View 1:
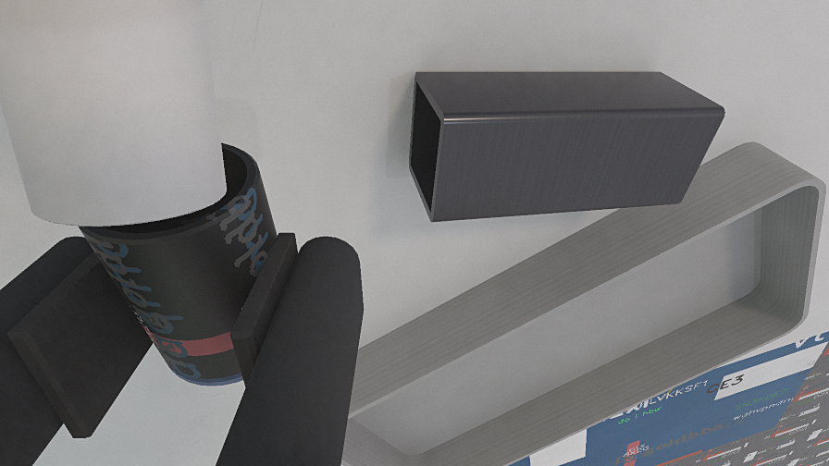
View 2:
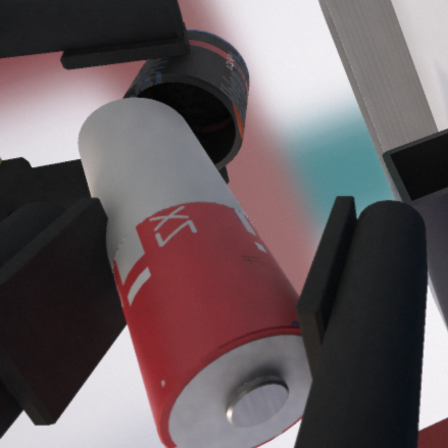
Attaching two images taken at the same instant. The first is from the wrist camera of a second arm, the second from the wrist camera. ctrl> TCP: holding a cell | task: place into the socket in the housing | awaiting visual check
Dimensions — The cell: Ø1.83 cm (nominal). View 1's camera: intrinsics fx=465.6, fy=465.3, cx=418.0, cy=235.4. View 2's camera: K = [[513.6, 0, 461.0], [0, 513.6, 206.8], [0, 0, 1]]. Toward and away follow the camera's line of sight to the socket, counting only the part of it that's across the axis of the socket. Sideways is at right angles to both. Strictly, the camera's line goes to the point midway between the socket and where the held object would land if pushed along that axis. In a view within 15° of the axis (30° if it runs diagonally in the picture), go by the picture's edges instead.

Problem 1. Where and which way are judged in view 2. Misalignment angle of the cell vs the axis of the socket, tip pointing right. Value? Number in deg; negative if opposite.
-18

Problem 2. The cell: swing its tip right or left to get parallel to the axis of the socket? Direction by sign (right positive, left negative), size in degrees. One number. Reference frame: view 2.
18

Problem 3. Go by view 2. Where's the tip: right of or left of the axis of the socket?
left

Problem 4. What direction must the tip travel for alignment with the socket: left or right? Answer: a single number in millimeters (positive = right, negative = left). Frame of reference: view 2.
5.9

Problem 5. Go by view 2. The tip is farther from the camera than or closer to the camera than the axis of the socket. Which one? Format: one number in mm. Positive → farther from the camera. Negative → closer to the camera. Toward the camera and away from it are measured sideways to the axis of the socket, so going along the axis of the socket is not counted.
4.5
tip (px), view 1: [137, 198]
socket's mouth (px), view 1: [170, 183]
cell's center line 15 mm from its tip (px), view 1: [108, 52]
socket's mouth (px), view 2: [182, 128]
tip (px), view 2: [138, 143]
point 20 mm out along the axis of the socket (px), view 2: [165, 180]
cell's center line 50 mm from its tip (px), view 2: [215, 309]
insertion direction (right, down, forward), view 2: [-0.28, -0.55, 0.79]
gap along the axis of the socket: 3.3 mm
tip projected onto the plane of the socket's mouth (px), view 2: [141, 136]
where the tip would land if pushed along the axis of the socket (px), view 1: [149, 221]
